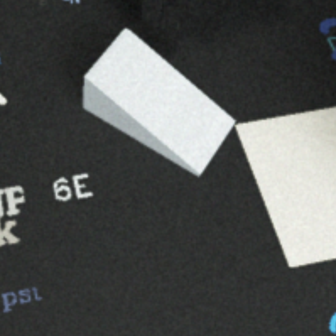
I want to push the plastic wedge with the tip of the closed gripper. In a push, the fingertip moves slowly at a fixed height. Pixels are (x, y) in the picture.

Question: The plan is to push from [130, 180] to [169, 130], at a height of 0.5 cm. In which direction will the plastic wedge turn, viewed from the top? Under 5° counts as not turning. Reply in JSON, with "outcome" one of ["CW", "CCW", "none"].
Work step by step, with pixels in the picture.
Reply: In the picture, it goes mostly up.
The center of mass is at [144, 97].
The push's line passes right of the center of mass.
Pushing up, right of the center of mass, turns it counterclockwise.
Answer: {"outcome": "CCW"}
